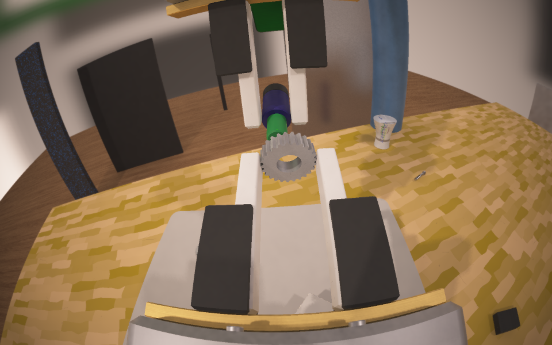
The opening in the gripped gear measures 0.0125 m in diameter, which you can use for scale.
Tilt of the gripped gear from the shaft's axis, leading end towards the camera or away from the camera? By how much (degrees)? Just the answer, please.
Away, 1 degree
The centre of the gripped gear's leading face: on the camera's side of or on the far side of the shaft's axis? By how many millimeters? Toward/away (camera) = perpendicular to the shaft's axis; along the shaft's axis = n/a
Camera's side, 0.1 mm
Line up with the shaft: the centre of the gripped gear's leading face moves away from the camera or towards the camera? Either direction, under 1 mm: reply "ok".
ok
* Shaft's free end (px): [277, 138]
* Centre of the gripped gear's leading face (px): [287, 153]
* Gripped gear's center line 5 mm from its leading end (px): [288, 160]
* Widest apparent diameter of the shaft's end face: 19 px
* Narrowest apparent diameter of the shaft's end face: 14 px
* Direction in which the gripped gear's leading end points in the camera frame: [-0.07, -0.75, 0.66]
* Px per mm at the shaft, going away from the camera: 1.4
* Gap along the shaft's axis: 11.5 mm
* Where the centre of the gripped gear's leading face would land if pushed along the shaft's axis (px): [286, 138]
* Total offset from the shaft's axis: 4.9 mm
